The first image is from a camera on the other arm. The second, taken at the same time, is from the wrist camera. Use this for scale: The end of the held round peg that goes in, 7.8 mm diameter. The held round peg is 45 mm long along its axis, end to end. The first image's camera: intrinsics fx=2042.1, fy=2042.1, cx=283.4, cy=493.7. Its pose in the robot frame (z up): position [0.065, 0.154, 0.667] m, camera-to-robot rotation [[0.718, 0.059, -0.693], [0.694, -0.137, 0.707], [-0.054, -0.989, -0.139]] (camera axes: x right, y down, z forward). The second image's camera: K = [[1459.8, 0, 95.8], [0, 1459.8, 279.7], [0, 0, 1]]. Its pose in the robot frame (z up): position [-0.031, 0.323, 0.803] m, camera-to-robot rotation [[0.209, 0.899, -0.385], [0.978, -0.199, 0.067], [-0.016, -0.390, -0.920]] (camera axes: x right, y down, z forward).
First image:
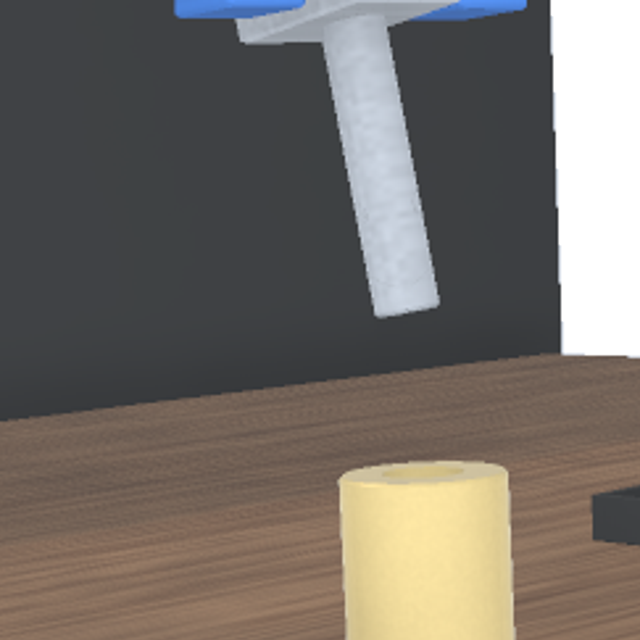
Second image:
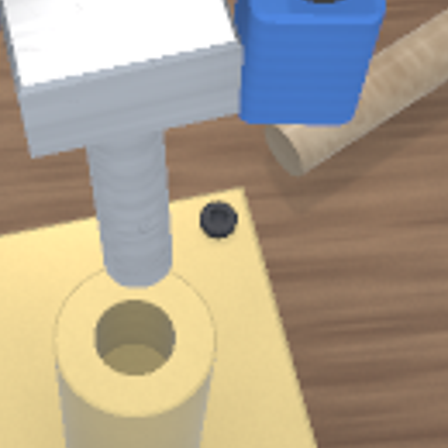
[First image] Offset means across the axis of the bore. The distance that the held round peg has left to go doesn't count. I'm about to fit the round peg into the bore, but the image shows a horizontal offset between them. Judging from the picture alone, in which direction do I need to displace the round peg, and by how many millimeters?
Right, 1.0 mm.
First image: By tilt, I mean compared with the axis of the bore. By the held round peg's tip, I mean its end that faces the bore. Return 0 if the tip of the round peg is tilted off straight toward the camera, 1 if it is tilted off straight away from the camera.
0
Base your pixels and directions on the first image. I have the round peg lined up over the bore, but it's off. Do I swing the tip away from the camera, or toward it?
Away from the camera.
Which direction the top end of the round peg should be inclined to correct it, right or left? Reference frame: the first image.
It should be inclined to the right.
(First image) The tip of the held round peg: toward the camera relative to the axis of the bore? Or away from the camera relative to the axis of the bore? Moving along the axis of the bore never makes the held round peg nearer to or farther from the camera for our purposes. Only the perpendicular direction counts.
Away
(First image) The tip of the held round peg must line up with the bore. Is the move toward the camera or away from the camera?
Toward
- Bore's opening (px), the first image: [423, 472]
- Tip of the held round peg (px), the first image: [407, 312]
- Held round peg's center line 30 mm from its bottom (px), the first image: [360, 63]
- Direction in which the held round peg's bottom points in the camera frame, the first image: [0.19, 0.98, 0.05]
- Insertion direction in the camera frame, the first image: [0.05, 0.99, 0.14]
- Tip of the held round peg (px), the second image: [138, 260]
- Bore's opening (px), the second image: [134, 337]
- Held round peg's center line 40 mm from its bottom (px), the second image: [110, 20]
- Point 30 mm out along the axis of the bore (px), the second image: [137, 235]
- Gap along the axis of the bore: 19.1 mm
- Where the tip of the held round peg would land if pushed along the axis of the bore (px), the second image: [136, 322]
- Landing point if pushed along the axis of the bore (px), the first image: [415, 470]
